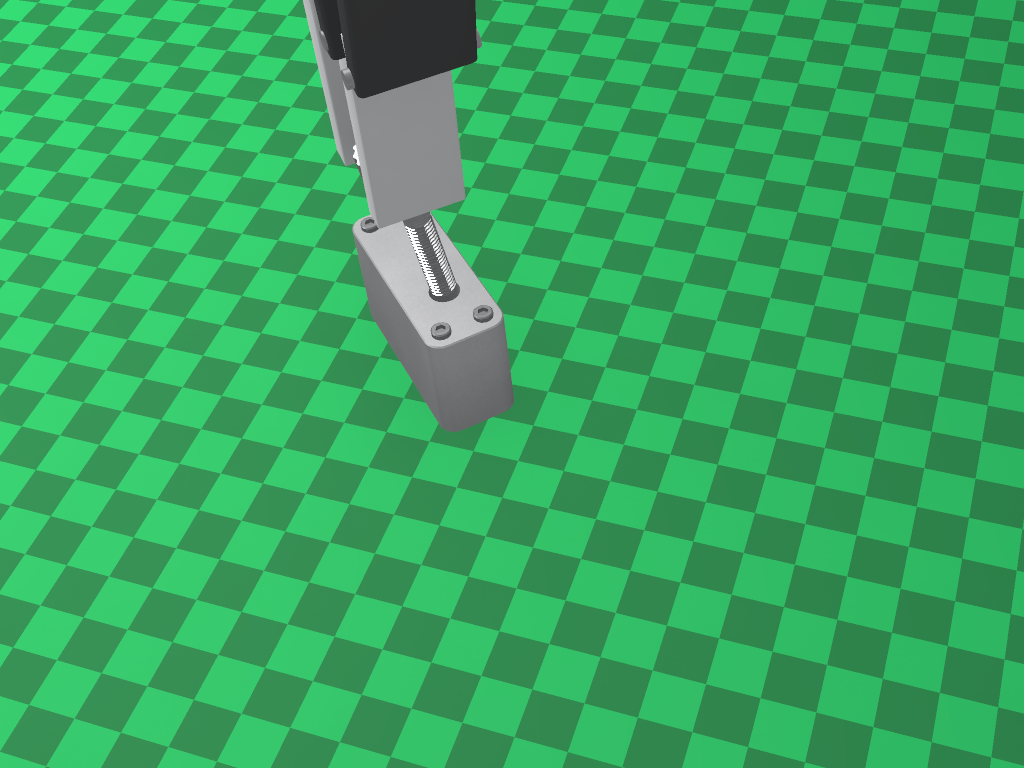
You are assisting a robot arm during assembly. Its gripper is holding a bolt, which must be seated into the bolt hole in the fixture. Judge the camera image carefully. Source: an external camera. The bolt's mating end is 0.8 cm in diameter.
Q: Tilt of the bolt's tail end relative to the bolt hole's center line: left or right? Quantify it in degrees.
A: 8° left

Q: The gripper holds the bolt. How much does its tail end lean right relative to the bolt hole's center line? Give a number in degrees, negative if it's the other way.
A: -8

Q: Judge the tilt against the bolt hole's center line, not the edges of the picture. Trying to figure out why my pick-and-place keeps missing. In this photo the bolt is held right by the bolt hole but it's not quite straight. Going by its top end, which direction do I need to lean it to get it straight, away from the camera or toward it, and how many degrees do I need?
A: Away from the camera, 5°

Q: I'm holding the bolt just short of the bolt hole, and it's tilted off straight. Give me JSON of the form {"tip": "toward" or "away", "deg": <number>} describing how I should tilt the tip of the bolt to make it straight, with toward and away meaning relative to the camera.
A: {"tip": "toward", "deg": 5}

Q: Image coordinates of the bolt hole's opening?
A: [444, 290]

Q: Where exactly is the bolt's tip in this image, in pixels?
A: [443, 286]

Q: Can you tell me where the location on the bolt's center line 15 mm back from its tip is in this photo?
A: [430, 252]

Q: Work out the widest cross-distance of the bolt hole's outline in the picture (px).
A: 32

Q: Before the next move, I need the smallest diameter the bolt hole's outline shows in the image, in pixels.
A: 22

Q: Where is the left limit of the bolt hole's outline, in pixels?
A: [428, 293]

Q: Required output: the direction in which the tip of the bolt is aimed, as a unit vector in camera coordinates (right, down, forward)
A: [0.20, 0.57, 0.80]

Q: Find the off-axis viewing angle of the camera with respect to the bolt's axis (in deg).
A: 42

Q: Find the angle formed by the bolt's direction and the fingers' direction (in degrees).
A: 8

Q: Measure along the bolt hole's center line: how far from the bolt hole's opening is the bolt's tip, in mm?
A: 1.8 mm

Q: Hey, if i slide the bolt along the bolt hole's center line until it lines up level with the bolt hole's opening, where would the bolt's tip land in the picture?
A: [444, 291]

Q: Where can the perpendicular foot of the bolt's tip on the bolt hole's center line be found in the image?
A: [443, 286]
